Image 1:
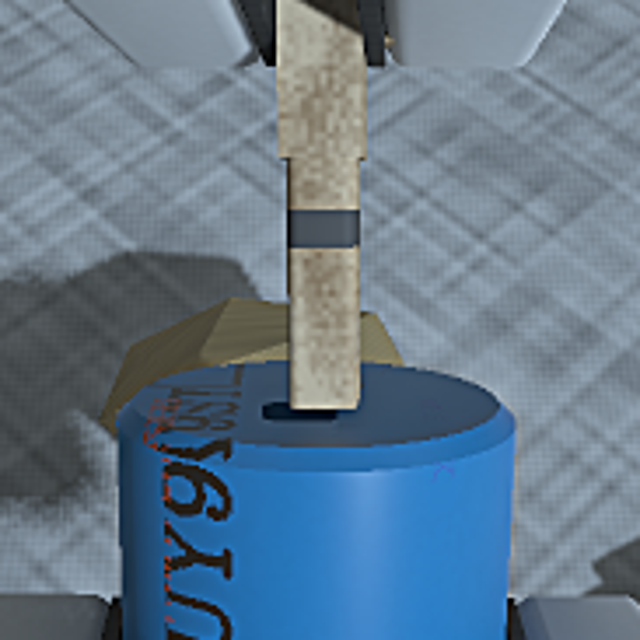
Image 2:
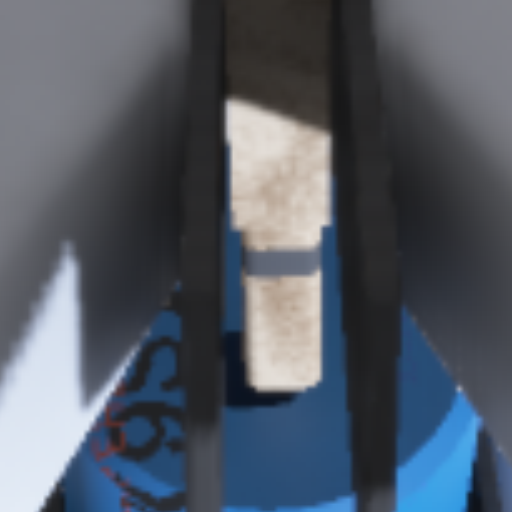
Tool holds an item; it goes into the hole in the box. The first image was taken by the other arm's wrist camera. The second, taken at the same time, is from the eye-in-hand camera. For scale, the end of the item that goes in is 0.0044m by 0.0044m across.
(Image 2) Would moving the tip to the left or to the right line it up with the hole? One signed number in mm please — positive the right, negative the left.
-1.5

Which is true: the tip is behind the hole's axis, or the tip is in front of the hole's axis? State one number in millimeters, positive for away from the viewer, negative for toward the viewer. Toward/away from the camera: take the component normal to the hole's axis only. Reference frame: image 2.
+0.5

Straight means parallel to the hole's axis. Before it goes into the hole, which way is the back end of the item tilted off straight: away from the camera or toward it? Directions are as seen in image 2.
The back end is tilted 6° away from the camera.

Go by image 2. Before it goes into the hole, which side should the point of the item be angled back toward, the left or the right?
It should be angled back toward the left.

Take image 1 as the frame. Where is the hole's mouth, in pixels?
(299, 411)

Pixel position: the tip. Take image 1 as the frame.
(324, 404)

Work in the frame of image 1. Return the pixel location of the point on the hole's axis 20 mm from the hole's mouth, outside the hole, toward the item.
(302, 90)

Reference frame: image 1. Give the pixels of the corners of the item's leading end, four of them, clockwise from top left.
(294, 400), (360, 400), (356, 409), (287, 409)

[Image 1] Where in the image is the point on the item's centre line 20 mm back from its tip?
(323, 85)

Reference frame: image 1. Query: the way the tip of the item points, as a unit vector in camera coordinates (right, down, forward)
[0.00, 0.99, 0.16]

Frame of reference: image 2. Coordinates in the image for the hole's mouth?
(256, 367)

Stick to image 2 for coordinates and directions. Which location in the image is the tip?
(282, 356)

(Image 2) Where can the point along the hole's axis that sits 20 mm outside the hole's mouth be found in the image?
(259, 167)

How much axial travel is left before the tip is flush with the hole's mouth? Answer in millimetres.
0.4 mm

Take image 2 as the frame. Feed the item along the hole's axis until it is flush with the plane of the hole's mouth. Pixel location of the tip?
(282, 360)

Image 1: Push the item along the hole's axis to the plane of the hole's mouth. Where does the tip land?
(324, 410)

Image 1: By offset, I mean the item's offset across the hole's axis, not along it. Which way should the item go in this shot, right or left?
It should go left.

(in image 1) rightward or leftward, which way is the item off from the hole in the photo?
rightward
